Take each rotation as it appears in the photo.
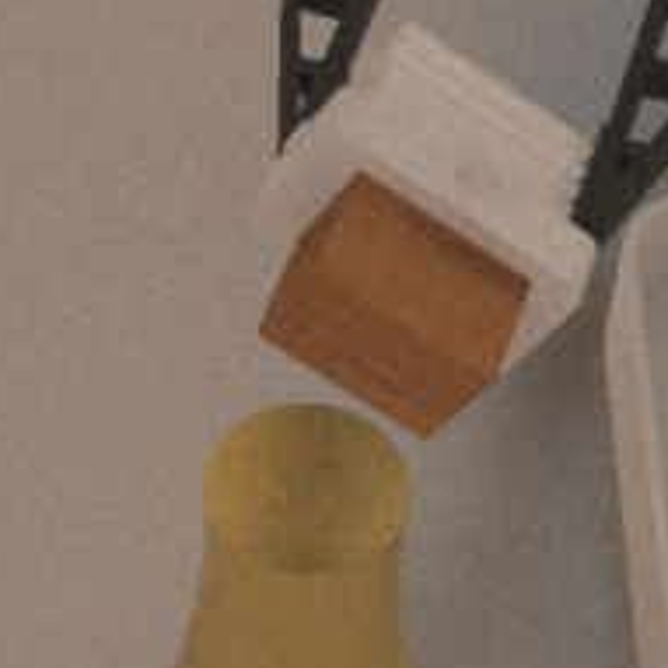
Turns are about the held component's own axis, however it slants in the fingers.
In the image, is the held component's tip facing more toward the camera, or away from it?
toward
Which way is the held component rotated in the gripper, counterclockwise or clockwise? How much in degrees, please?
26° clockwise
